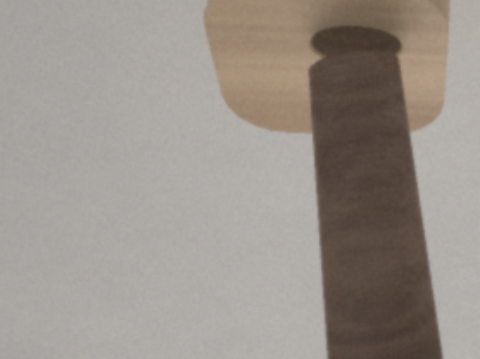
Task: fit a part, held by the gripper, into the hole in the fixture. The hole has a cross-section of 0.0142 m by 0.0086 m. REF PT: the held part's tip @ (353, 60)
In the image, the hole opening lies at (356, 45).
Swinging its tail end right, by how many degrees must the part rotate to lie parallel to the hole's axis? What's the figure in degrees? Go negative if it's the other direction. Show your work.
Leading end at (353, 60)
30 mm back along its center line: (375, 258)
If it were straight, that would be at (325, 244)
The difference has a component of 52.6 px right
At about 7.85 px/mm, that's 52.6 / 7.85 = 6.7 mm
Its tail end leans asin(6.7 / 30) = 13° that way, so its leading end points left
Final answer: -13
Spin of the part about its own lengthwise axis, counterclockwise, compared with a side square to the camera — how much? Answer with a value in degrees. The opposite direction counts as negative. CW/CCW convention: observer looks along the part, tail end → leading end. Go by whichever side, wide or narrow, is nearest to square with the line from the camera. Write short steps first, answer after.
Across its leading end, its midline runs from (314, 65) to (392, 55)
Square to the camera, that would run from (314, 66) to (392, 55)
So it's rolled about 1° clockwise
Final answer: -1
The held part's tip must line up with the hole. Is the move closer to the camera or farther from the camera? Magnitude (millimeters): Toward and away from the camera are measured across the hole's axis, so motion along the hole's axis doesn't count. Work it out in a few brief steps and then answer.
Leading end at (353, 60), hole at (356, 45)
Gap along the axis ≈ 3.1 mm
Pushed straight in, it lands at (356, 45)
Its miss has a component of 0.2 px closer to the camera
Scale that way ≈ 4.17 px/mm
Offset = 0.2 / 4.17 = 0.0 mm
Final answer: 0.0 mm
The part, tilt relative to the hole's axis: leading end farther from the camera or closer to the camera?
Closer
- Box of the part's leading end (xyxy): [313, 49, 392, 71]
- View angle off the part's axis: 61°
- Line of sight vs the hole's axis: 49°
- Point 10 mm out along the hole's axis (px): (348, 96)
